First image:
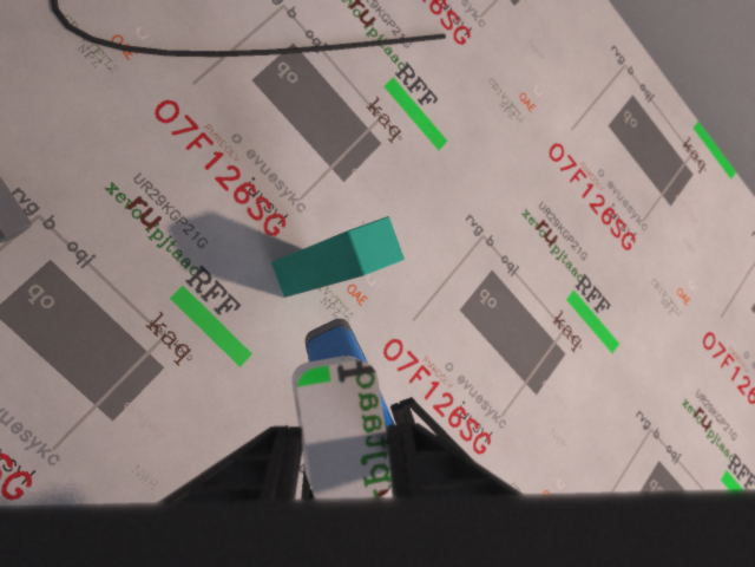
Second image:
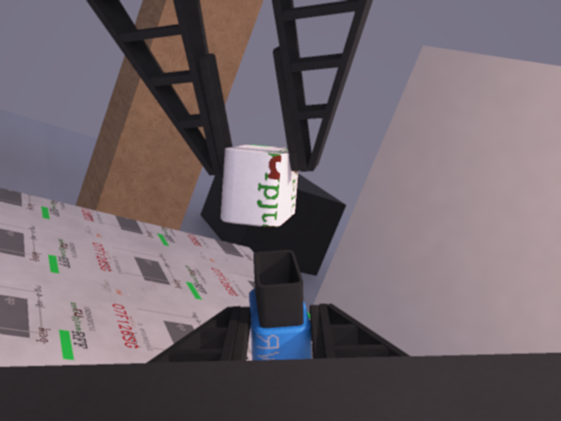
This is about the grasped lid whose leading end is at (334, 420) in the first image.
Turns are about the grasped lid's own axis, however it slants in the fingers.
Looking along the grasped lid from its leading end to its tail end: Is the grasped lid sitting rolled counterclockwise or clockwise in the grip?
clockwise

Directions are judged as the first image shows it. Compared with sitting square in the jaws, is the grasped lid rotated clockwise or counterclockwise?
counterclockwise
